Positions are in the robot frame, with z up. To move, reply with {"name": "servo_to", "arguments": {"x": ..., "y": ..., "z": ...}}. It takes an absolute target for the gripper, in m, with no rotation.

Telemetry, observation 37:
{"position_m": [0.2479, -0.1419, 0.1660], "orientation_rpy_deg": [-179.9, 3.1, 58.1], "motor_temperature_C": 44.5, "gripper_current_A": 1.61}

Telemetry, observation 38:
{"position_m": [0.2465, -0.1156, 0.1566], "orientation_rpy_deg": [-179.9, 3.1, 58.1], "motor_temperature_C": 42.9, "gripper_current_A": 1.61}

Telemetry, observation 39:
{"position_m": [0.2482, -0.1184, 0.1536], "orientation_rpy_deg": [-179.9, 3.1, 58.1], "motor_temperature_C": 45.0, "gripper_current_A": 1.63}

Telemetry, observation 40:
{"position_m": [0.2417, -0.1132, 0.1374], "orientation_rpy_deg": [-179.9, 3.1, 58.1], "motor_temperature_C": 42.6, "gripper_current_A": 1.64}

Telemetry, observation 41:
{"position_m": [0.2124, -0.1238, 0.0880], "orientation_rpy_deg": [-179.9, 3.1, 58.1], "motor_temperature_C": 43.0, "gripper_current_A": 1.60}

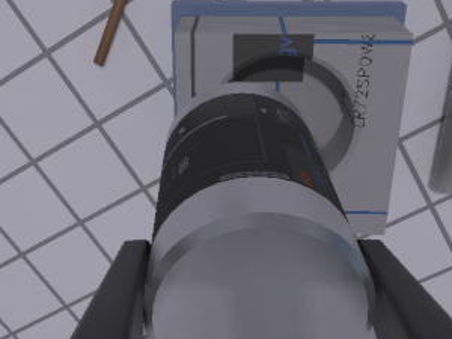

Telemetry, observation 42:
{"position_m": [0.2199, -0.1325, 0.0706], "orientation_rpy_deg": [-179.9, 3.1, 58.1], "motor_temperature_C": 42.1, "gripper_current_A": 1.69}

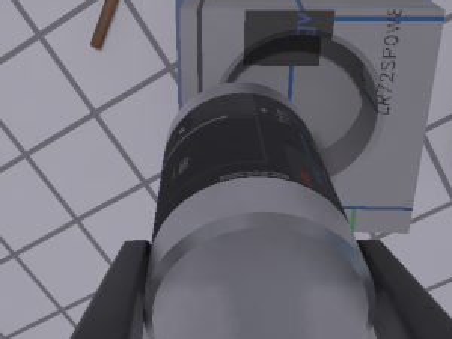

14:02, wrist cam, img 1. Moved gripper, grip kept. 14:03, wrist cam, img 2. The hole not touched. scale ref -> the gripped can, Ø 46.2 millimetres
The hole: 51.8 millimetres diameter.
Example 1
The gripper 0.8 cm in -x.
{"name": "servo_to", "arguments": {"x": 0.2119, "y": -0.1325, "z": 0.0706}}
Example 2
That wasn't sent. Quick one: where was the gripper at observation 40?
[0.2417, -0.1132, 0.1374]
